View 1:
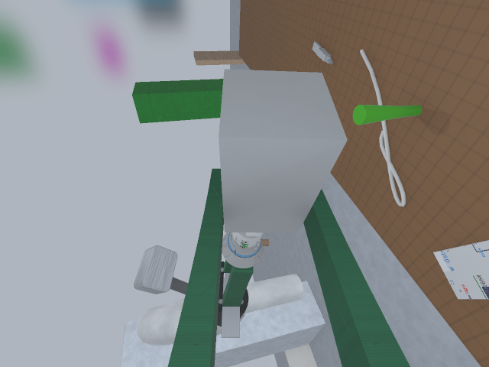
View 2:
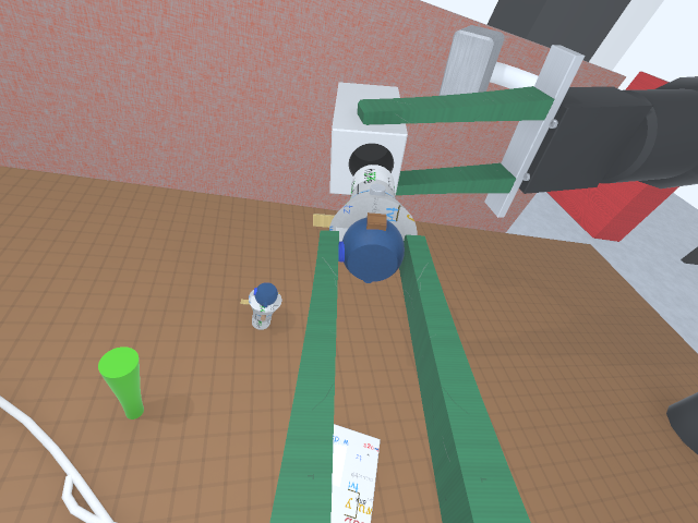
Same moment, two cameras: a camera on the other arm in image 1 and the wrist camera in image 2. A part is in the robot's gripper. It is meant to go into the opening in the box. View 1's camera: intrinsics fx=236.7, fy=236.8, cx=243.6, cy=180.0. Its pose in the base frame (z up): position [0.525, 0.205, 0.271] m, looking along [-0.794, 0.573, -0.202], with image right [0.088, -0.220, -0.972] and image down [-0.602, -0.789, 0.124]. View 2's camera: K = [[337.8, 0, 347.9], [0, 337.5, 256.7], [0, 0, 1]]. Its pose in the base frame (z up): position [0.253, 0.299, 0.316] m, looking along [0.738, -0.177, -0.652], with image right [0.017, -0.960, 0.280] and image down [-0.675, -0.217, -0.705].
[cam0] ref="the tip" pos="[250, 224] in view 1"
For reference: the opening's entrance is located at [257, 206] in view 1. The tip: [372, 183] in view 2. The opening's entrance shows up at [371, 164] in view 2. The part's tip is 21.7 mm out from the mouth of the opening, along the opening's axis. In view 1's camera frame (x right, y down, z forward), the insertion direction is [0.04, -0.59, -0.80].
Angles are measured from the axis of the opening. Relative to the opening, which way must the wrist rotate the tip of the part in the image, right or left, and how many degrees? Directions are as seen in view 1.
Left, 5 degrees
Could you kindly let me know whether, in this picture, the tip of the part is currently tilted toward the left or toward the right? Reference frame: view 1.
The tip is tilted toward the right.
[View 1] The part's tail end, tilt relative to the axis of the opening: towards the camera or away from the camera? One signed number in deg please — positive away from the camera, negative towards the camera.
1
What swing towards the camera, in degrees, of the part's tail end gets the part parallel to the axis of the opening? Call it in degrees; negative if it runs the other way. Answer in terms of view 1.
1
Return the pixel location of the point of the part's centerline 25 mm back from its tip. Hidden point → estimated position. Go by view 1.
[245, 238]
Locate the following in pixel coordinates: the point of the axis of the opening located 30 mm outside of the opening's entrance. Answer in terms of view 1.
[253, 229]
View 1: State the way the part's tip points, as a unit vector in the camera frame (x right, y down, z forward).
[0.12, -0.57, -0.82]
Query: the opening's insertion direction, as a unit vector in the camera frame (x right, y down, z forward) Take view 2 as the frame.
[0.03, -0.71, 0.70]
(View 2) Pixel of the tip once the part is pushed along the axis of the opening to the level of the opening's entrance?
[372, 159]
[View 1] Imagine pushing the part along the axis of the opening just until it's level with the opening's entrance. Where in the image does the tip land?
[252, 206]
